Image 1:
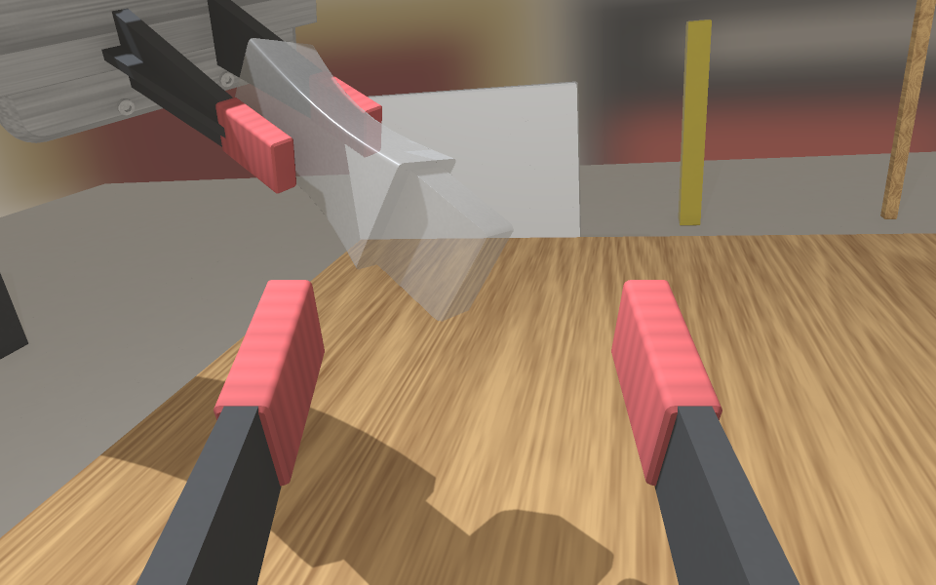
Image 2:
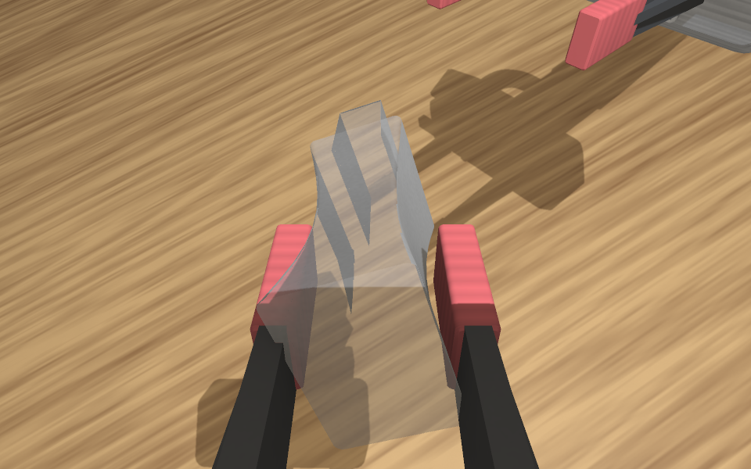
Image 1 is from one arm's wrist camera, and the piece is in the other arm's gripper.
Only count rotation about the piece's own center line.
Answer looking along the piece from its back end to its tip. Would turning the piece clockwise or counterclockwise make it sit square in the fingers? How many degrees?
18 deg clockwise
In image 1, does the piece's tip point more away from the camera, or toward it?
Toward
